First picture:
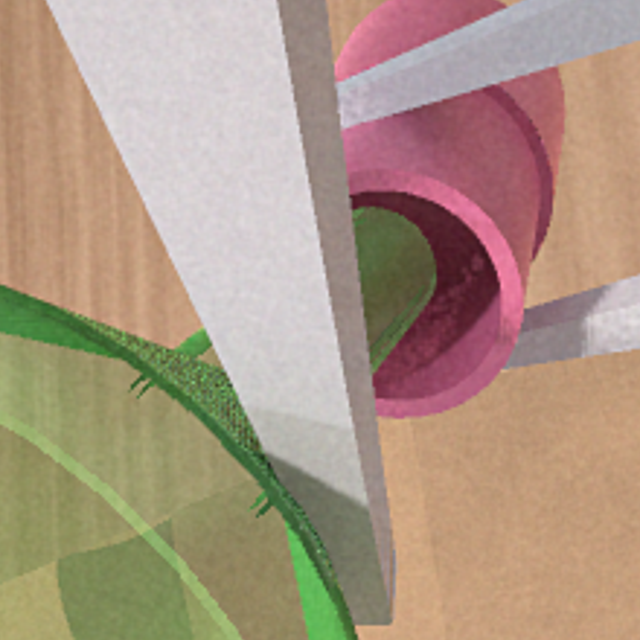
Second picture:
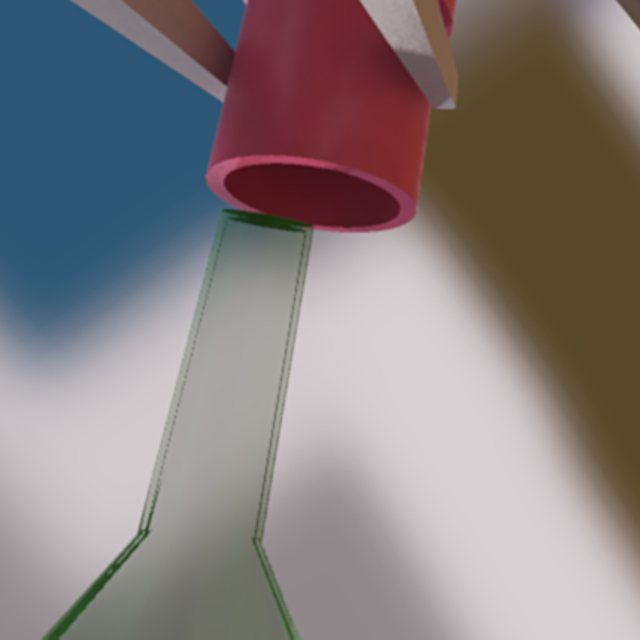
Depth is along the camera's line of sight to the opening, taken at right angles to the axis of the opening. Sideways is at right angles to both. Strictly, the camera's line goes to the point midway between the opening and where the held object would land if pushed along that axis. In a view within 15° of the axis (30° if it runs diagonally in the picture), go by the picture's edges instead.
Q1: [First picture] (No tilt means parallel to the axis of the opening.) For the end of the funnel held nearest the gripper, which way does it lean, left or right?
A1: left
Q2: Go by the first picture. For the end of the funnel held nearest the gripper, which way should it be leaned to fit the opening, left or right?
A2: right
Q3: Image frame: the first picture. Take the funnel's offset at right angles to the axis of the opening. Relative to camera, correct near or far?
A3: Far
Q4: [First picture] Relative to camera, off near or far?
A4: Near
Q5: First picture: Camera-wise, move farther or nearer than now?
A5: Farther
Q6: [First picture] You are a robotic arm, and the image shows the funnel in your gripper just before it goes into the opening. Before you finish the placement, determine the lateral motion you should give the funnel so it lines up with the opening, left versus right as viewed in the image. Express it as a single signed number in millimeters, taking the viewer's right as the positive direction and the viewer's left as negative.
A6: +1.9 mm
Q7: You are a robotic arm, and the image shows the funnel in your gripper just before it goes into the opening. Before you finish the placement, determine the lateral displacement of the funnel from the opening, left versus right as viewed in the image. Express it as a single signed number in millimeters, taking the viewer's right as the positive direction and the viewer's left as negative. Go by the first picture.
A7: -1.9 mm
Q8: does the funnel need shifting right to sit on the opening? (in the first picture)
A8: yes
